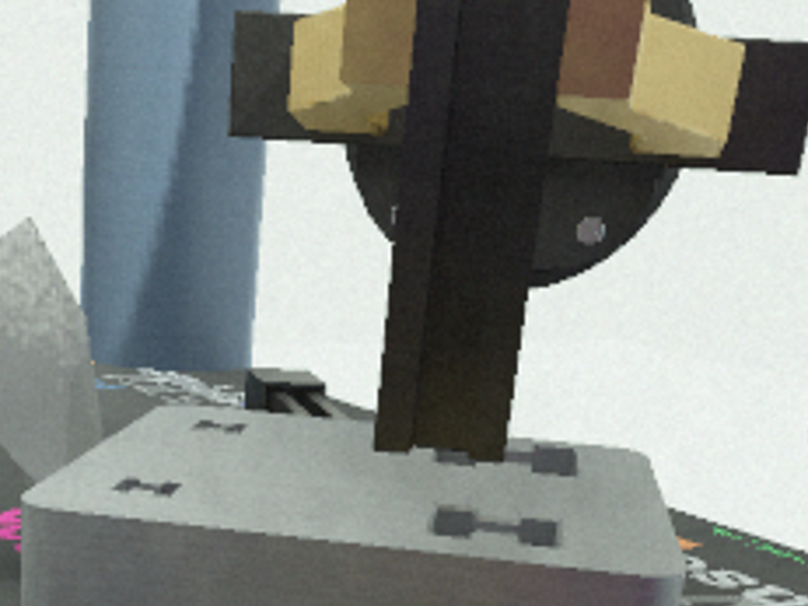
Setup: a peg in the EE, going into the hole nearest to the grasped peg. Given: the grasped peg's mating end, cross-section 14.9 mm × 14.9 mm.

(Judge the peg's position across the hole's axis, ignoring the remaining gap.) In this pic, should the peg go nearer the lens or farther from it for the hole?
Farther
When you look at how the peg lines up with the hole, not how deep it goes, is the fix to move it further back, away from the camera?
Yes
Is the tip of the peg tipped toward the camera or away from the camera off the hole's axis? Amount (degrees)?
away, 1°
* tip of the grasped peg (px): [442, 445]
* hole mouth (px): [496, 524]
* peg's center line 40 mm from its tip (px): [489, 58]
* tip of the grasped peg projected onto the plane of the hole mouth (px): [431, 527]
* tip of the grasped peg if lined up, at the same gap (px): [507, 443]
